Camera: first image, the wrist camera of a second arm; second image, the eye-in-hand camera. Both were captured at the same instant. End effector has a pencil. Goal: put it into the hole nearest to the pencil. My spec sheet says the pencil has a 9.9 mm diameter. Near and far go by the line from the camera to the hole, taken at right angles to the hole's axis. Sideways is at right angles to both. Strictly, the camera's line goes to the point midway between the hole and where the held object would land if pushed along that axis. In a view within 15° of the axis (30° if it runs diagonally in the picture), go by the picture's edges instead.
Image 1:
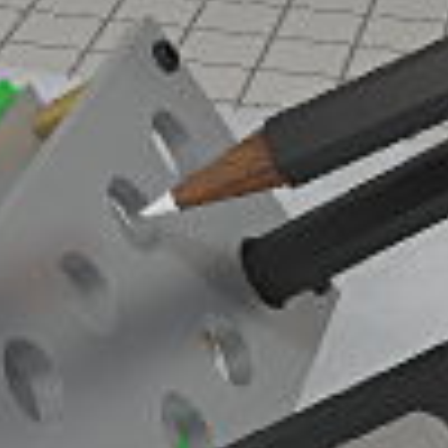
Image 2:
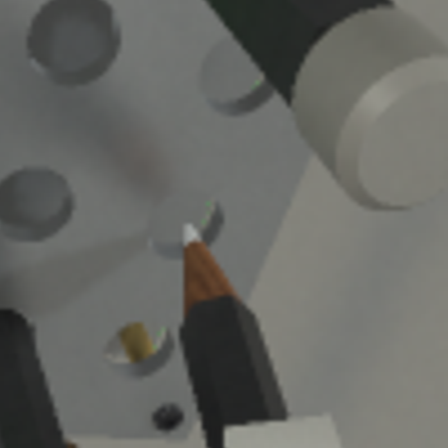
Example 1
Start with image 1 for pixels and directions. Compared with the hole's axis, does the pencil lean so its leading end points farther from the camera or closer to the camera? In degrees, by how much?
7 degrees closer

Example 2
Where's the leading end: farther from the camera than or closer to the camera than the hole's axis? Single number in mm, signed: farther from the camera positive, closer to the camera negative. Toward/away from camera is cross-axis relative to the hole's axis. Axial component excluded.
-0.6

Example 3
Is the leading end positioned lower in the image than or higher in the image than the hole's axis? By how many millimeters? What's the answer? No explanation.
0.5 mm lower

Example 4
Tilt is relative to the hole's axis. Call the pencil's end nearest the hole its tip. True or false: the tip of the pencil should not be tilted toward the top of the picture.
True

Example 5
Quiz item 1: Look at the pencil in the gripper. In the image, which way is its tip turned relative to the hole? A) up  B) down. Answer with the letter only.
A

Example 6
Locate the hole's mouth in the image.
(134, 215)

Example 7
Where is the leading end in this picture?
(143, 214)

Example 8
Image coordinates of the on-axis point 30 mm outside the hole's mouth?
(323, 114)

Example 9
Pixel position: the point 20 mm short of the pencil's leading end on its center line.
(278, 154)

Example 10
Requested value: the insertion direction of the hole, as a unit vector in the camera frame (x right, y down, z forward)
[-0.78, 0.46, 0.42]

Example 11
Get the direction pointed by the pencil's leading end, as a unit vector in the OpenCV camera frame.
[-0.86, 0.41, 0.31]

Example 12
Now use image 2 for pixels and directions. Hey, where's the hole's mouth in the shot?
(185, 225)

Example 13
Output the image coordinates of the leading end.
(188, 227)

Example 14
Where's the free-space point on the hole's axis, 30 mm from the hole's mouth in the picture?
(258, 360)

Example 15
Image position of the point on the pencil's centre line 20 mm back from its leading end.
(216, 323)

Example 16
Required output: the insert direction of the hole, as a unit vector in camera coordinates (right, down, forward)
[-0.26, -0.69, 0.68]

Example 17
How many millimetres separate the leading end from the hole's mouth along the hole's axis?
1.5 mm

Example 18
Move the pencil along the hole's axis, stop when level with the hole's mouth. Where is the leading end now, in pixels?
(185, 221)

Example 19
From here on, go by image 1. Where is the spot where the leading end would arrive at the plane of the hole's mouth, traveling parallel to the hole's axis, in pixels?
(134, 219)
